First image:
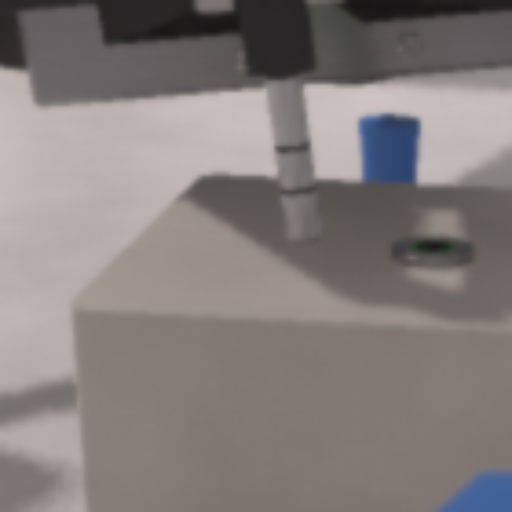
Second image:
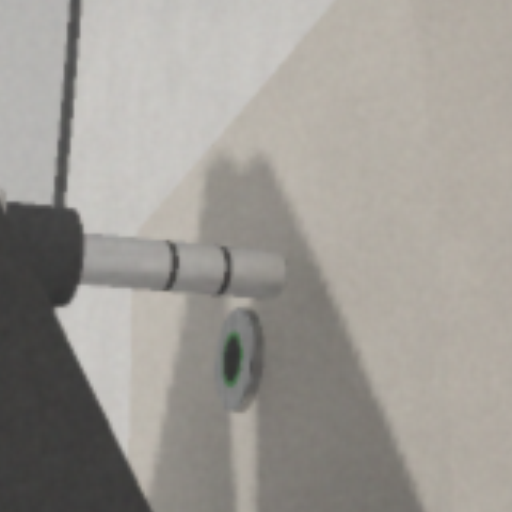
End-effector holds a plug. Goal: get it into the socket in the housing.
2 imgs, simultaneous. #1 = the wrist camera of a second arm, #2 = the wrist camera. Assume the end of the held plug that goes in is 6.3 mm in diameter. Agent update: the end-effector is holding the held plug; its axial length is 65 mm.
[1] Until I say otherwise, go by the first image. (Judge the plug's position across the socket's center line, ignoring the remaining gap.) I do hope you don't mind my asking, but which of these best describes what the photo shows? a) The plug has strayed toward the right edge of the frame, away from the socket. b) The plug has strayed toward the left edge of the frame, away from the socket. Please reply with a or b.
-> b
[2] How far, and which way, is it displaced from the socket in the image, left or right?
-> 22.8 mm left
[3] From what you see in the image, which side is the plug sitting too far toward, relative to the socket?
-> The left
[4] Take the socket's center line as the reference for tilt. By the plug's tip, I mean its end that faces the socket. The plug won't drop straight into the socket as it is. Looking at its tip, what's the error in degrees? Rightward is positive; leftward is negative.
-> +7°
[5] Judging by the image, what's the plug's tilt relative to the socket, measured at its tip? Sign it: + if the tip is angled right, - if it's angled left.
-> 7°
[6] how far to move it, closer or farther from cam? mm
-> farther, 2.6 mm
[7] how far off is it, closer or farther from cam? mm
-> closer, 2.6 mm
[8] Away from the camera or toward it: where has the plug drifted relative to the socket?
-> Toward it
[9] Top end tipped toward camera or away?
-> away
